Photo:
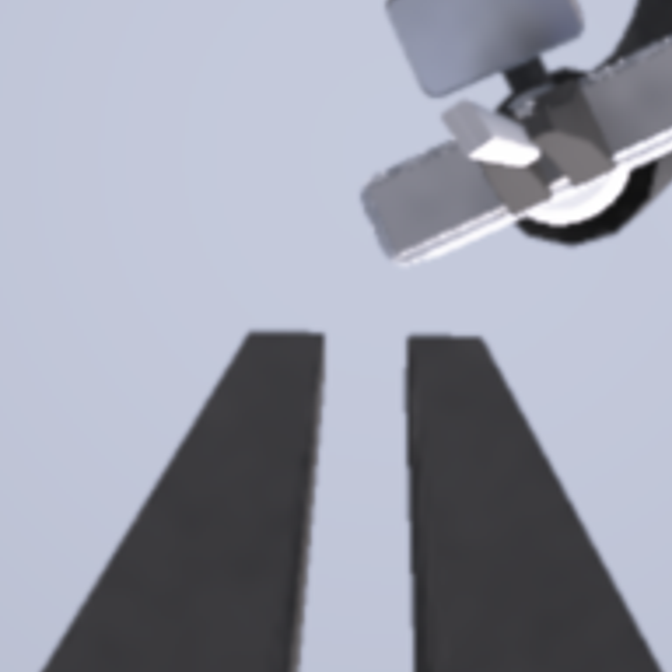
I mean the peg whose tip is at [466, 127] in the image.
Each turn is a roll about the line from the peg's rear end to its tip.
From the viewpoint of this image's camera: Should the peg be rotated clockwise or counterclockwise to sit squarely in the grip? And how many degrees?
Clockwise, 8.4°
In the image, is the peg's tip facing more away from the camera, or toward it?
Toward
